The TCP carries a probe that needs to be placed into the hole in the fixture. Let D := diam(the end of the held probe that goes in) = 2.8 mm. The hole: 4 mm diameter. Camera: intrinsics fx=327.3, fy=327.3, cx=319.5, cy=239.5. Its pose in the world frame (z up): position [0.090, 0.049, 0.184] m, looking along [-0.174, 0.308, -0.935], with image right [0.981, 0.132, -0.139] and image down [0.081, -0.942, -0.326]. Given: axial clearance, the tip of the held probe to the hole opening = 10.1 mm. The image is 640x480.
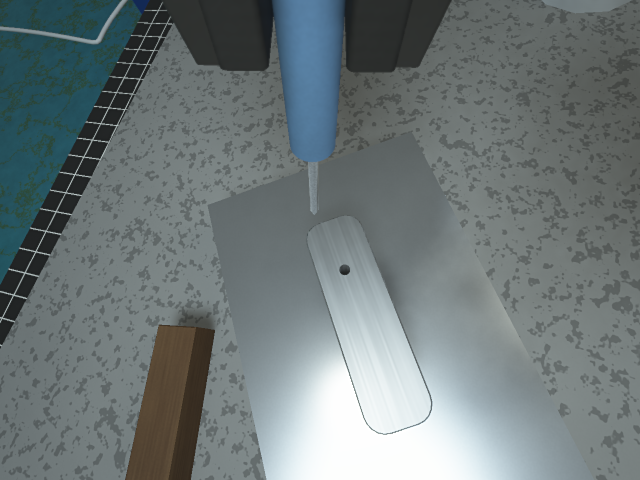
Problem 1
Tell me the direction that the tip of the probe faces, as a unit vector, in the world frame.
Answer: [-0.13, -0.07, -0.99]
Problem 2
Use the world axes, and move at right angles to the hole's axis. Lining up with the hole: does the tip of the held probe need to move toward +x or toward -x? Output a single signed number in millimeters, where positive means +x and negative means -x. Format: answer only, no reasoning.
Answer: 12.0
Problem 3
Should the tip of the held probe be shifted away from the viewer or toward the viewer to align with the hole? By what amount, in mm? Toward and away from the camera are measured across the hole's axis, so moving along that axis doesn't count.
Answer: 20.2 mm toward
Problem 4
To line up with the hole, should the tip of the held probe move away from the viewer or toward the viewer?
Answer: toward
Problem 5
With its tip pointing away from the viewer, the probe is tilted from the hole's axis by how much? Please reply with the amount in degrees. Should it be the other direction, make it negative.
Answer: 0
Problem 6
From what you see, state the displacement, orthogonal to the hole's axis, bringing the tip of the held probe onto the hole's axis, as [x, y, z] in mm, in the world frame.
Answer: [12.0, -16.7, 0.0]
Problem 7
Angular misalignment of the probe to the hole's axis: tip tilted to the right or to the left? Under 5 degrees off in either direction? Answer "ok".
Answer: left
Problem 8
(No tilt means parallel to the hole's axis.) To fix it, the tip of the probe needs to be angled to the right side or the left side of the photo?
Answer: It needs to be angled to the right side.
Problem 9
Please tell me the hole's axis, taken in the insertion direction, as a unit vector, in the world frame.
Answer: [0.00, 0.00, -1.00]
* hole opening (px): (344, 269)
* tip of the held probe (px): (314, 214)
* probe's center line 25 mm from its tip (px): (313, 175)
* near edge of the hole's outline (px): (346, 274)
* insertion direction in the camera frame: [0.14, 0.33, 0.94]
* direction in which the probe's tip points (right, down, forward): [0.00, 0.38, 0.93]
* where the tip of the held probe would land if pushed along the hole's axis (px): (318, 224)
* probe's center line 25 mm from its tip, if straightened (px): (300, 179)
